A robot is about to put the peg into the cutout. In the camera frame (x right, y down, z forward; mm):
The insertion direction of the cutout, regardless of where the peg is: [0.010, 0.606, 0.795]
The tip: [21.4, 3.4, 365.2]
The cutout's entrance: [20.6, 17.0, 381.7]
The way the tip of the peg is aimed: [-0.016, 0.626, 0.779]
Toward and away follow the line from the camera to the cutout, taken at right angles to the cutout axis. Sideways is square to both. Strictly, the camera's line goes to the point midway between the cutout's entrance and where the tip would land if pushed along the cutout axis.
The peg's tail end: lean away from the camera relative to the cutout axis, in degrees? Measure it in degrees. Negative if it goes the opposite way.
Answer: 2

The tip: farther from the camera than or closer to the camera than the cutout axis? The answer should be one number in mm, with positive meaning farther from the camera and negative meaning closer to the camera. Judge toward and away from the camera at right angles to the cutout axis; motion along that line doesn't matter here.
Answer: 0.9

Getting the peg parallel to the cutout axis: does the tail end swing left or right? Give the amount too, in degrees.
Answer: 1 deg left

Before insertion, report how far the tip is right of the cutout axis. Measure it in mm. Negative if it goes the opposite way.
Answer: 0.9
